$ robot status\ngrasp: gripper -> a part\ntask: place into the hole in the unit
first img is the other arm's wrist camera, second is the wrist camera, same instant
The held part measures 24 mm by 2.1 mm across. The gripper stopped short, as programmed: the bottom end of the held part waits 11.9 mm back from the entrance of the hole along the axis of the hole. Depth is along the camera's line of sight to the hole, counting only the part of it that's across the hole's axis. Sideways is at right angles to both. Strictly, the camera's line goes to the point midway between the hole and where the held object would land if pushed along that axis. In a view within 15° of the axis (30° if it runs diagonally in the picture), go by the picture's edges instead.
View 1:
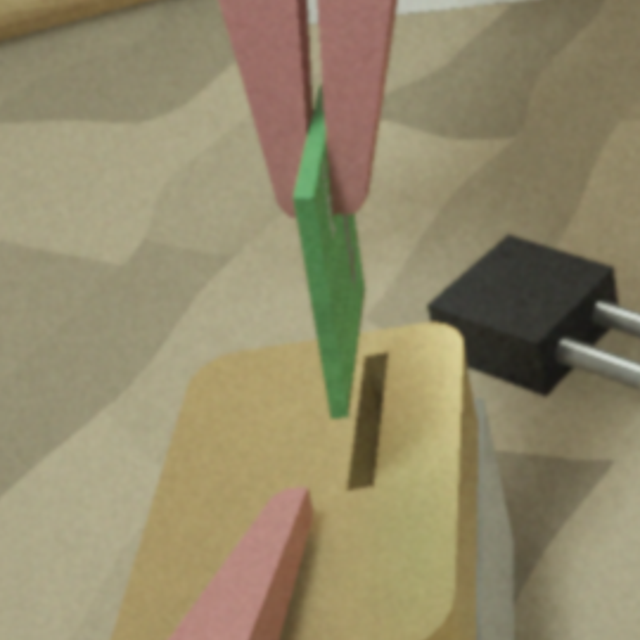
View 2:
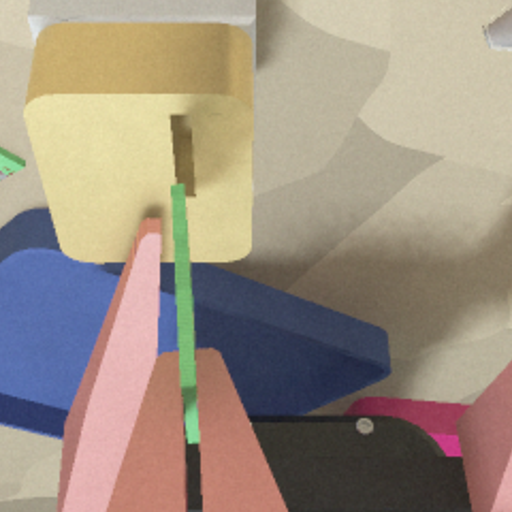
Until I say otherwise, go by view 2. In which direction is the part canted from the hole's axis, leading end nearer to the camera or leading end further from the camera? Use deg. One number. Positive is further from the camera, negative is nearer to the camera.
-1

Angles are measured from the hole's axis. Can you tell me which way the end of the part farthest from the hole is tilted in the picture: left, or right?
Right

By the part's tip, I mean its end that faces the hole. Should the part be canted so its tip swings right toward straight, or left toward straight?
Right

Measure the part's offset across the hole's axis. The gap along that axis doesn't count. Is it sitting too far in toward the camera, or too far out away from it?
Too far out away from it
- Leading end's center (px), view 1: (349, 351)
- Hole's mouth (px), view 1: (368, 416)
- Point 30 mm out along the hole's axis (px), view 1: (319, 230)
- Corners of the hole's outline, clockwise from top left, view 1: (364, 355), (388, 351), (374, 486), (346, 491)
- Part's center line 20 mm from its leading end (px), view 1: (329, 222)
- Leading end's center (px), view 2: (180, 221)
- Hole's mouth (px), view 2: (183, 157)
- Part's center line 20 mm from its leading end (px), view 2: (187, 337)
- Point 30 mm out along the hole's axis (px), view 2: (176, 322)
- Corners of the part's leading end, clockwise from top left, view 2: (170, 184), (184, 182), (190, 255), (177, 256)
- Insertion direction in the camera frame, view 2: [-0.01, -0.78, 0.63]
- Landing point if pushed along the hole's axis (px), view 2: (183, 160)
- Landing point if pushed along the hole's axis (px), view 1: (368, 422)

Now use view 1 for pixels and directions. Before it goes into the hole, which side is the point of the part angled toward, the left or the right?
It's angled toward the left.

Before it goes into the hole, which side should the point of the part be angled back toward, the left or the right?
It should be angled back toward the right.

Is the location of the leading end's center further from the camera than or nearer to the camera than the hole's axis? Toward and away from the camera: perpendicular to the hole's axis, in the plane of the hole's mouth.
Nearer
